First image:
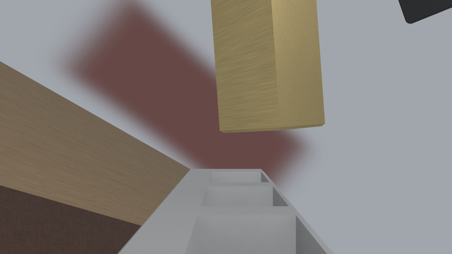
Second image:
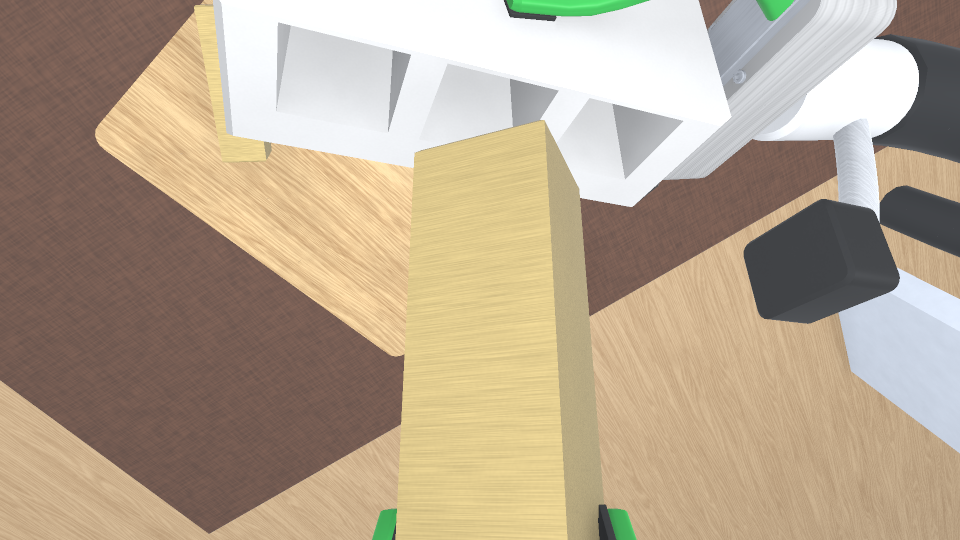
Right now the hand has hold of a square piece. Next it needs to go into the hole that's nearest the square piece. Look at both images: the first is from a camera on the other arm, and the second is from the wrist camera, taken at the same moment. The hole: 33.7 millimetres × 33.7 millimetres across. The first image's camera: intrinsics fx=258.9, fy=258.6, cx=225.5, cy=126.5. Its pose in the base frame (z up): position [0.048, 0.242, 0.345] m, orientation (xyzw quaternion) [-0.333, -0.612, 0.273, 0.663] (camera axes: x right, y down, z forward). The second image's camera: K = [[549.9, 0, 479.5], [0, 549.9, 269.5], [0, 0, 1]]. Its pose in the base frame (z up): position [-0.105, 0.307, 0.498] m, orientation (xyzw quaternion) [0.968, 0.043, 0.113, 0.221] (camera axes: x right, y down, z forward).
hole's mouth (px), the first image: (241, 194)
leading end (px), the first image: (272, 129)
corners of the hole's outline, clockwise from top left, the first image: (206, 186), (272, 186), (288, 206), (200, 206)
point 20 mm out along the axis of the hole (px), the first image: (241, 150)
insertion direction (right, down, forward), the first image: [0.00, 1.00, 0.00]
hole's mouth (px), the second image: (485, 116)
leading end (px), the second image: (501, 168)
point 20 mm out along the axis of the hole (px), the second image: (487, 169)
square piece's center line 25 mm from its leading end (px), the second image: (503, 255)
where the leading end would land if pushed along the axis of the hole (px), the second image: (497, 84)
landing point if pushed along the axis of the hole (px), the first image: (272, 194)
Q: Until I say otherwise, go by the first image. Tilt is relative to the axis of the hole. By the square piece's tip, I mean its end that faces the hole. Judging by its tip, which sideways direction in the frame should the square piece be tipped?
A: Left
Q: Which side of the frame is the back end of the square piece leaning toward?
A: Left
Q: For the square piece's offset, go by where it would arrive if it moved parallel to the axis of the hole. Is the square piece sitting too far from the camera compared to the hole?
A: Yes
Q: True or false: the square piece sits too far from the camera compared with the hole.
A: True
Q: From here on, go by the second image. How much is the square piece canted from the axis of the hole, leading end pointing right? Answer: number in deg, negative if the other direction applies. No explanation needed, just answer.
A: 1
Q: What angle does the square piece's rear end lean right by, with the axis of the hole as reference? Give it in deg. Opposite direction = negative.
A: -1
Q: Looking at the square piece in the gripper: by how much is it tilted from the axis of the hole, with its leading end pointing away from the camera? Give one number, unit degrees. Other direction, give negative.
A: -4
